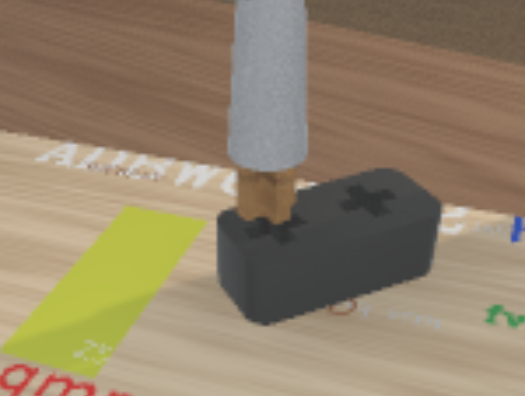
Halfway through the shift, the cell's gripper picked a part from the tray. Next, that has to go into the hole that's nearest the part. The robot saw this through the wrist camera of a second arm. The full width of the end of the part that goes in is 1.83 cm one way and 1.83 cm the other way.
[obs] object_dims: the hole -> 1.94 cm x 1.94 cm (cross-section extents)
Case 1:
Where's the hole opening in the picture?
(274, 226)
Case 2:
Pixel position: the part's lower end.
(266, 209)
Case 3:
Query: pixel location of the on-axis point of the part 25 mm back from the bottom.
(267, 135)
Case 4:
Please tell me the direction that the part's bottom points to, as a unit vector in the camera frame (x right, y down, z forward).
[0.06, 0.75, 0.65]
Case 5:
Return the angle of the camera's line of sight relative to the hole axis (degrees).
57
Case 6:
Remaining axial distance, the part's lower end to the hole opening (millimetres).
3.7 mm
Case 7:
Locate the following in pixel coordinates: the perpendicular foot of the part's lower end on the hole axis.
(275, 216)
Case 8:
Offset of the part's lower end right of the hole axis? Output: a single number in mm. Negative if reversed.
-2.8
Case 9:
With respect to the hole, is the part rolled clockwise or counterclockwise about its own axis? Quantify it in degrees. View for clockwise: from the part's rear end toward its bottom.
6 degrees counterclockwise
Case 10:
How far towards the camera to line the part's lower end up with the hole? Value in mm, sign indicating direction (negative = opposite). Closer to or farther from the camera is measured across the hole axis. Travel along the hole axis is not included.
3.9
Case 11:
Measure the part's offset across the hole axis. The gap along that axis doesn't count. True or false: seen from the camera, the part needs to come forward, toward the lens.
True
